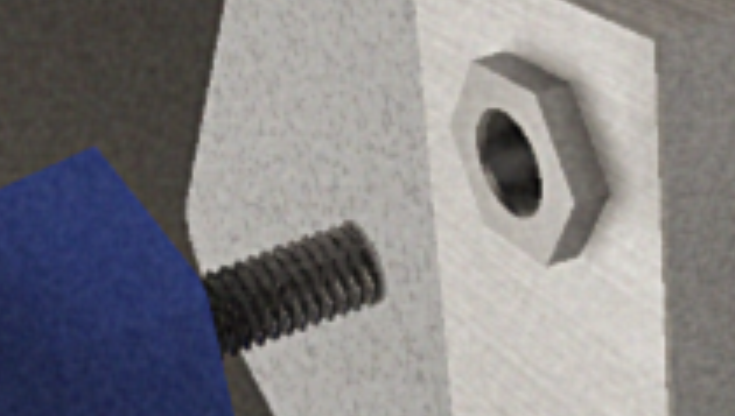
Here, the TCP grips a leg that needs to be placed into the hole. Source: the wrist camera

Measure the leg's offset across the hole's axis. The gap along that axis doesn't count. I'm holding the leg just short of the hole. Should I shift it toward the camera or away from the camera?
I should shift it away from the camera.

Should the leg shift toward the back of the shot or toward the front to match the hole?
Toward the back

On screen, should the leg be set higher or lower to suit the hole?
higher

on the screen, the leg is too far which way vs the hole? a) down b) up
a

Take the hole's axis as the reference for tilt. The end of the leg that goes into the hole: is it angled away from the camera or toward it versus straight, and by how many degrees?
Toward the camera, 4.6°

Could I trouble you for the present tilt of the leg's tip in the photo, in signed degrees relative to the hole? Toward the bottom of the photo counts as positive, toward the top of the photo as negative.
-2.8°

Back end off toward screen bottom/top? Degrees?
Toward screen bottom, 2.8°

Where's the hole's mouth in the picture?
(508, 163)

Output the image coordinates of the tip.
(366, 260)

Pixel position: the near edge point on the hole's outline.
(532, 154)

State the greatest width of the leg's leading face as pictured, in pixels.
89 px

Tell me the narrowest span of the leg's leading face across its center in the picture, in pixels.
27 px

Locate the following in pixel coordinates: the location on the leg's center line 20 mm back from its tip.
(151, 339)

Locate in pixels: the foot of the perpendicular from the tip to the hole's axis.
(342, 214)

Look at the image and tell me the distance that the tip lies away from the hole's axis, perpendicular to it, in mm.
4.8 mm
